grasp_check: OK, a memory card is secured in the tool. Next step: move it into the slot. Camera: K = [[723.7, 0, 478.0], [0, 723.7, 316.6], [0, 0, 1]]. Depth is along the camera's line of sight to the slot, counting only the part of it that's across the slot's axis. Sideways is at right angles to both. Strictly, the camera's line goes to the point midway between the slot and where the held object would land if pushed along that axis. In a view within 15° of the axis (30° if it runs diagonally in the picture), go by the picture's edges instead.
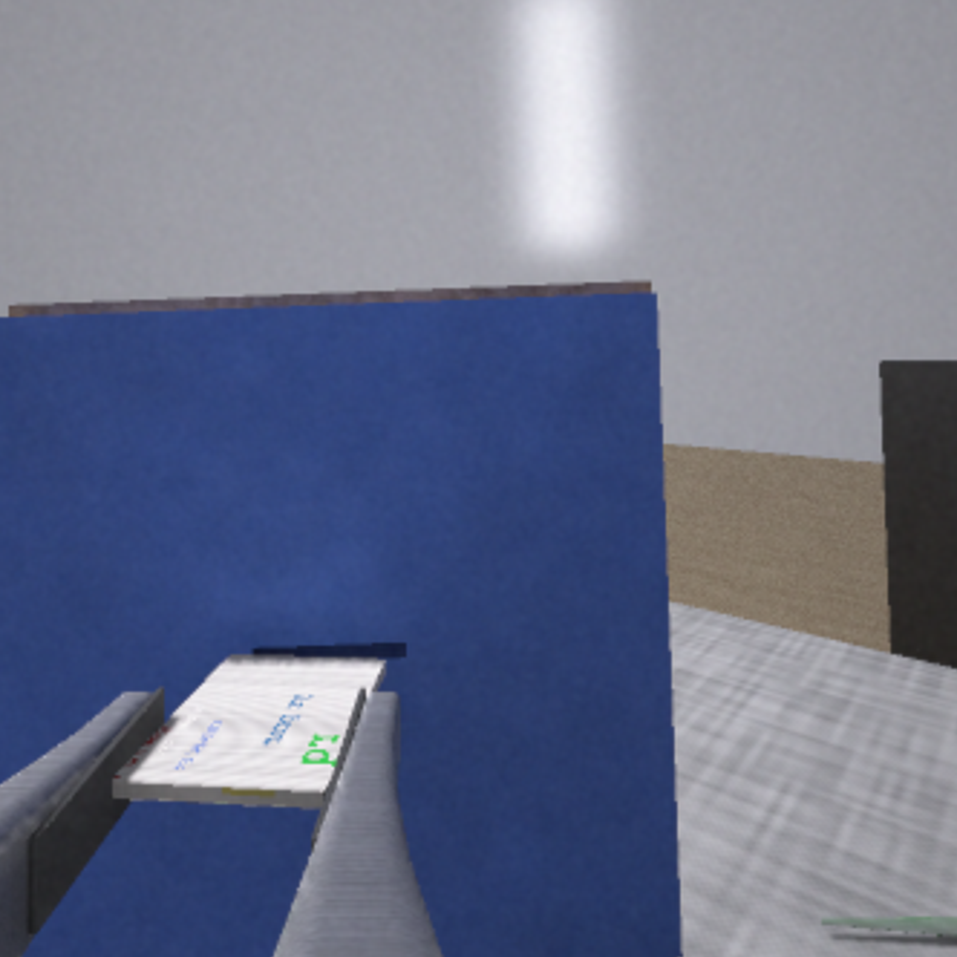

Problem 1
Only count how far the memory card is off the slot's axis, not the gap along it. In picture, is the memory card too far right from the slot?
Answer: No

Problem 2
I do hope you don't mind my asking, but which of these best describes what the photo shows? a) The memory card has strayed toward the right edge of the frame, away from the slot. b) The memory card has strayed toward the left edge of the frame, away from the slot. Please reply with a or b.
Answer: b

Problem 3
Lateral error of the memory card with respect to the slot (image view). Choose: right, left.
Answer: Left

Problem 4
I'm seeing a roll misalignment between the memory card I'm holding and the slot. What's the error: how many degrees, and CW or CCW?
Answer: 2.2° CW

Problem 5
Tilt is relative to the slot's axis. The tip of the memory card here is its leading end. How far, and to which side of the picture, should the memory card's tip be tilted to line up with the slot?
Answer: 4.6° to the left

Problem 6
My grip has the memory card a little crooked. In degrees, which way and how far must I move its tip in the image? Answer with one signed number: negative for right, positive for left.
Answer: 4.6°
